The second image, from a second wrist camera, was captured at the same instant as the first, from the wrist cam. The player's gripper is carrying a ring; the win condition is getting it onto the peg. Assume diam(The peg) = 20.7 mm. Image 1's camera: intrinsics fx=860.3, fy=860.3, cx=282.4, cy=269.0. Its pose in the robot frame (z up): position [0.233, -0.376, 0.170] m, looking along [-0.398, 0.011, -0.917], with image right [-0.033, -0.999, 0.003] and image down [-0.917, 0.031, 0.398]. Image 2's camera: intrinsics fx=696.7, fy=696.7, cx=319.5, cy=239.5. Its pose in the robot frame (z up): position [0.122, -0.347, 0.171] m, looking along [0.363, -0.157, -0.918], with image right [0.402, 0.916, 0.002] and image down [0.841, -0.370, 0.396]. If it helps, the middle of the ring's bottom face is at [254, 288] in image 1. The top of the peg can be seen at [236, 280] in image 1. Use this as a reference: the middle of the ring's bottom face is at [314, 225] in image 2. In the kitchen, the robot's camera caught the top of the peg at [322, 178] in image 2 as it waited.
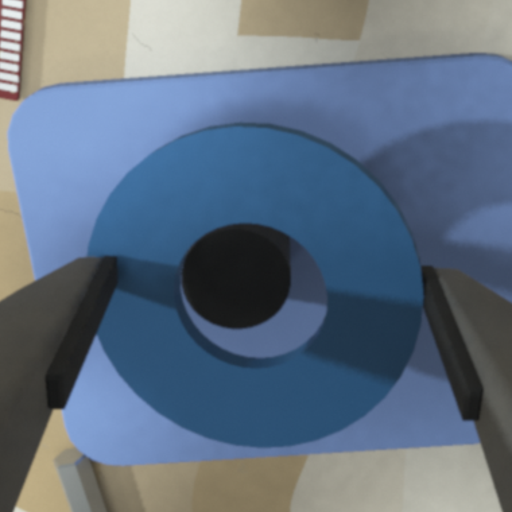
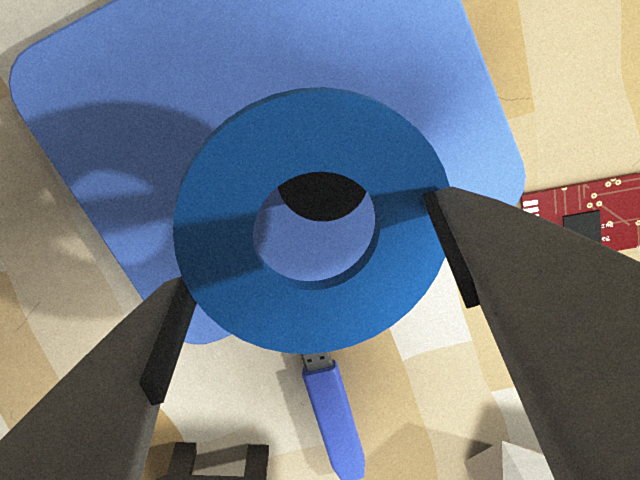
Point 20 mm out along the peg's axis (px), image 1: [230, 329]
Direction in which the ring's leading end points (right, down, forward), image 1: [0.15, -0.33, 0.93]
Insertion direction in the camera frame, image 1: [0.00, -0.40, 0.92]
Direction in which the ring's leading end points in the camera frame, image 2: [-0.17, -0.40, 0.90]
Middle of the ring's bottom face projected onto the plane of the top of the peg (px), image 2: [314, 202]
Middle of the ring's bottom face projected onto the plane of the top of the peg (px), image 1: [256, 258]
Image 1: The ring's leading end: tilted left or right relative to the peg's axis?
Right
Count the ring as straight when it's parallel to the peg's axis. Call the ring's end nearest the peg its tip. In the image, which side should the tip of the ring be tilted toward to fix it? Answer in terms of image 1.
Left
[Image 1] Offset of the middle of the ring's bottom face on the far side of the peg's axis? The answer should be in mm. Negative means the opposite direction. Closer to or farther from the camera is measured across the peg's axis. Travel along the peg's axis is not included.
-4.9
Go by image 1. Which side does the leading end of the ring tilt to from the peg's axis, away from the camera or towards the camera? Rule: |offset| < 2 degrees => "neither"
Away
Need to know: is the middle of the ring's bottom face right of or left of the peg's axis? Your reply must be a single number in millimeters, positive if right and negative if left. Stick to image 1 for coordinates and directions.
3.4
